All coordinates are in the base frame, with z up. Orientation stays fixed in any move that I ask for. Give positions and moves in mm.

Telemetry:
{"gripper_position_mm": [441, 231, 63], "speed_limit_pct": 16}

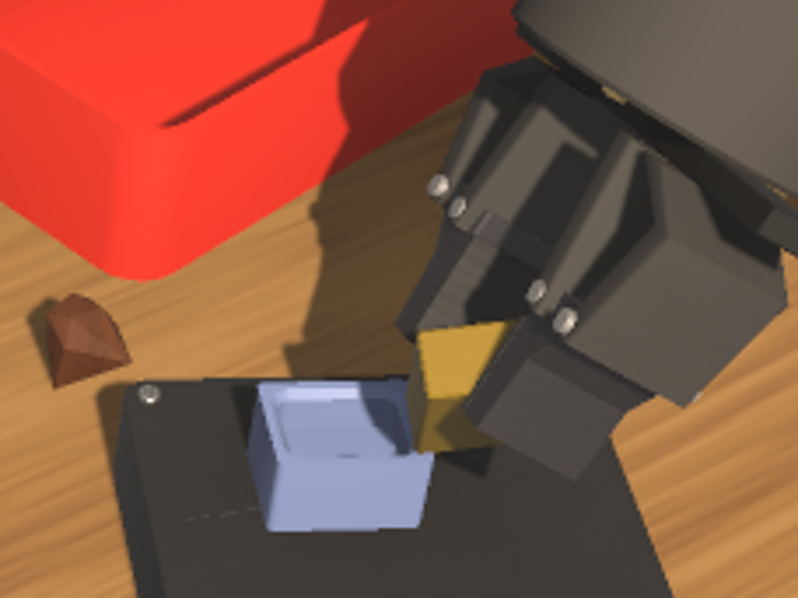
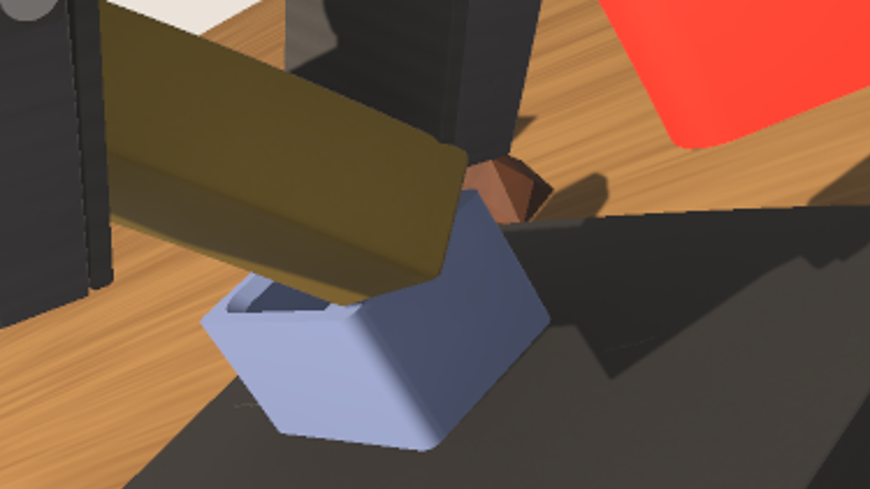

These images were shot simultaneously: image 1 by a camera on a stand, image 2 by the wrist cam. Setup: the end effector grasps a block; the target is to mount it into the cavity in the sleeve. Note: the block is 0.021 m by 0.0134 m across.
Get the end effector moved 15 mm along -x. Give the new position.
[426, 231, 63]
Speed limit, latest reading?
16%
